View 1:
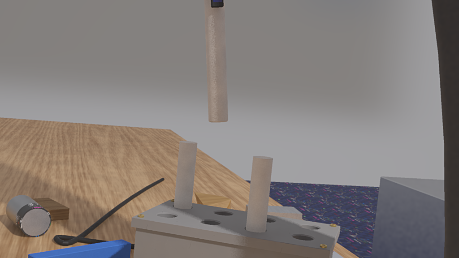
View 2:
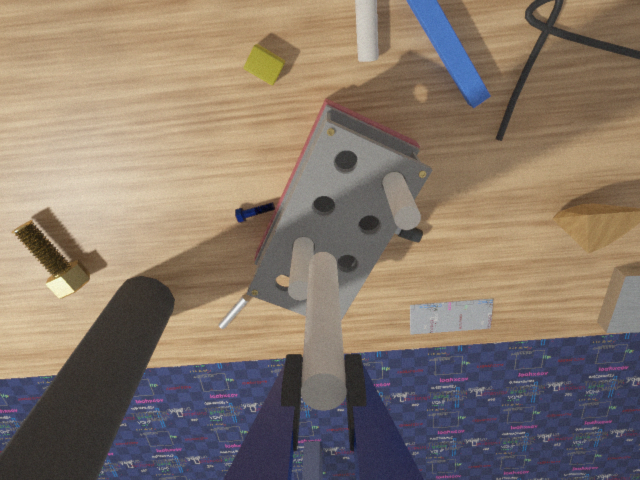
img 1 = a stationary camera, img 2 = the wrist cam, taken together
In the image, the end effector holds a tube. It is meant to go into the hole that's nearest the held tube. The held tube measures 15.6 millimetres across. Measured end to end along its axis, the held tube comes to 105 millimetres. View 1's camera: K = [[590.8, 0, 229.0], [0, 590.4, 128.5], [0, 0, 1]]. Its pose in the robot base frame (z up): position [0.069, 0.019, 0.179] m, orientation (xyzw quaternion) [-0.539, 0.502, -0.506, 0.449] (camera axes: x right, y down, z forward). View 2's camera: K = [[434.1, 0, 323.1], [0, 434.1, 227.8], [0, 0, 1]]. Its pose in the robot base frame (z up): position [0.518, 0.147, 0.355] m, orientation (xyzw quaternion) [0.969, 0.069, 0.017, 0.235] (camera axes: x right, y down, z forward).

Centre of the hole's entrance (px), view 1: [210, 222]
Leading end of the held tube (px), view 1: [218, 121]
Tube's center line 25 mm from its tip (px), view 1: [217, 90]
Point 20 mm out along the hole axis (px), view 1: [212, 197]
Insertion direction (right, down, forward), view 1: [-0.10, 0.99, 0.08]
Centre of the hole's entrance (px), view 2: [324, 206]
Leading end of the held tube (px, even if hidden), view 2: [322, 263]
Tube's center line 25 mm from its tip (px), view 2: [323, 284]
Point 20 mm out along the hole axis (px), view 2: [324, 218]
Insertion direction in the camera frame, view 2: [0.00, -0.46, 0.89]
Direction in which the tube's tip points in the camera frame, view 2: [0.00, -0.34, 0.94]
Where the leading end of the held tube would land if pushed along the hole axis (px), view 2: [323, 204]
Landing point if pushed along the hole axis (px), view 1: [208, 222]

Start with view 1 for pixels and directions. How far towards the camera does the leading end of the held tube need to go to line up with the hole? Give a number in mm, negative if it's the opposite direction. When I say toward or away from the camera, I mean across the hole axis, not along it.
-0.8

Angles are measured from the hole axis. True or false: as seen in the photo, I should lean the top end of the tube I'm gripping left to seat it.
False

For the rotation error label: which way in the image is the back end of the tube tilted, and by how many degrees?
Left, 7°
